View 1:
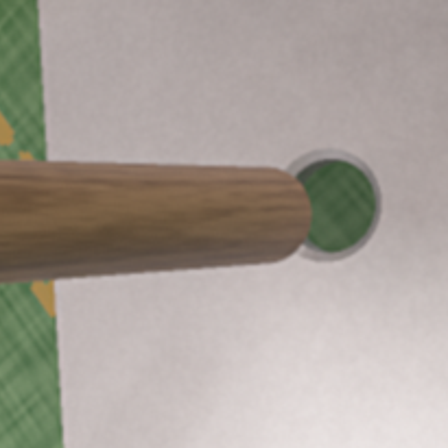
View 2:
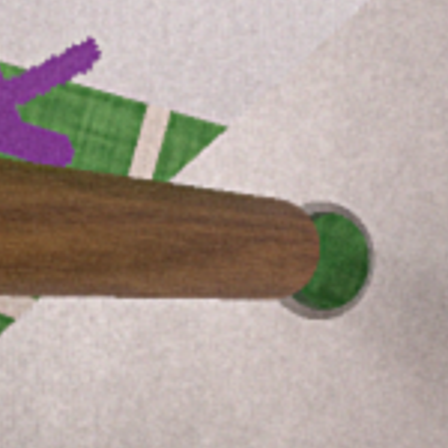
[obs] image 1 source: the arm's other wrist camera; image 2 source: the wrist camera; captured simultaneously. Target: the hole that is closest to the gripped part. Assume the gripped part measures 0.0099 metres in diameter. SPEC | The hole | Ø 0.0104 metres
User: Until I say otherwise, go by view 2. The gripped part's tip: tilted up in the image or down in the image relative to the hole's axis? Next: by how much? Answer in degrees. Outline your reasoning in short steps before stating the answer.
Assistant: Tip at (273, 249)
30 mm back along its center line: (133, 237)
If it were straight, that would be at (108, 236)
The difference has a component of 0.1 px up in the image
At about 12.1 px/mm, that's 0.1 / 12.1 = 0.0 mm
Its back end leans asin(0.0 / 30) = 0° that way
Answer: 0 degrees
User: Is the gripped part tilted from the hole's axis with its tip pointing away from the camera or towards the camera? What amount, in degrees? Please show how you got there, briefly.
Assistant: Tip at (273, 249)
30 mm back along its center line: (133, 237)
If it were straight, that would be at (108, 236)
The difference has a component of 24.5 px towards the camera
At about 10.32 px/mm, that's 24.5 / 10.32 = 2.4 mm
Its back end leans asin(2.4 / 30) = 5° that way, so its tip points away from the camera
Answer: 5 degrees away
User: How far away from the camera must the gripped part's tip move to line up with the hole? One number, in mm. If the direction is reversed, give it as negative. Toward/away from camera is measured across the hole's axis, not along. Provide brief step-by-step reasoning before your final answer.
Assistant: View 2: tip at (273, 249), hole at (318, 260)
View 1: tip at (268, 215), hole at (325, 205)
Let g be the gap along the axis, d the offset away from view 2's camera, and s the offset downward in view 2
s ≈ -0.8 mm
In view 2 it looks 4.4 mm out along the axis: 0.43 g + 0.9 d = 4.4
In view 1 it looks 5.3 mm out along the axis: 0.38 g - 0.43 d + 0.82 s = 5.3
Solving: g = 13.8 mm, d = -1.7 mm
Answer: 1.7
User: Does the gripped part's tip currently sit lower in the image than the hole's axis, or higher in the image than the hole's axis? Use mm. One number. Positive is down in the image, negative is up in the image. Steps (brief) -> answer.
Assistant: Tip at (273, 249), hole at (318, 260)
Gap along the axis ≈ 13.7 mm
Pushed straight in, it lands at (333, 254)
Its miss has a component of 7.7 px up in the image
Scale that way ≈ 9.6 px/mm
Offset = 7.7 / 9.6 = 0.8 mm
Answer: -0.8
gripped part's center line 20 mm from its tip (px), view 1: (166, 217)
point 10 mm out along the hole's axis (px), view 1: (287, 199)
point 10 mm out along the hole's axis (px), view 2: (274, 257)
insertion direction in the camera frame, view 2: [0.62, 0.03, 0.79]
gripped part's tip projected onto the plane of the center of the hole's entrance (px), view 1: (321, 222)
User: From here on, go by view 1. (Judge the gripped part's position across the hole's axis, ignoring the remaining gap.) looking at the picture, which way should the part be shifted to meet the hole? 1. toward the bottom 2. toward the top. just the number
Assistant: 2
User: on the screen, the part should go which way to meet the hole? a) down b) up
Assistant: b
